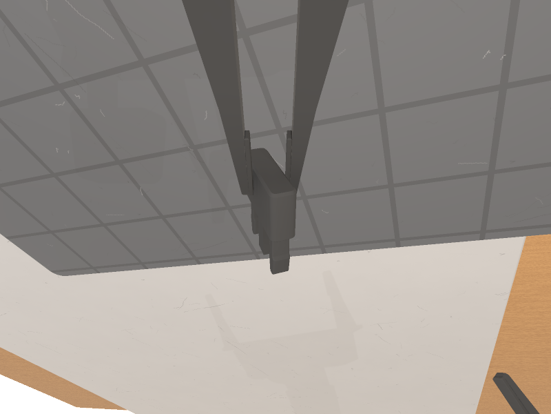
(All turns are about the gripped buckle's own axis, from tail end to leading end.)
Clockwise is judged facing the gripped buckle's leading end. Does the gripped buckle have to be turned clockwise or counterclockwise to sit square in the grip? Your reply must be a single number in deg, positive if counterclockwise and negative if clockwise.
+19
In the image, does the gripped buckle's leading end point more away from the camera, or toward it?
away
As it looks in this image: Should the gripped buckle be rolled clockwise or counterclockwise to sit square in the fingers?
clockwise
